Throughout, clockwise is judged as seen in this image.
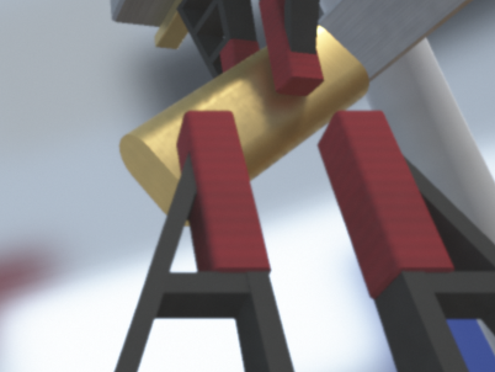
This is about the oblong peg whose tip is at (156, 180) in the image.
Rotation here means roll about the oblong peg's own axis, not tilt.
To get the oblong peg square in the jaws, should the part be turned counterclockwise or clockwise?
clockwise

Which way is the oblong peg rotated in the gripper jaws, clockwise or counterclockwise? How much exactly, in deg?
4° counterclockwise
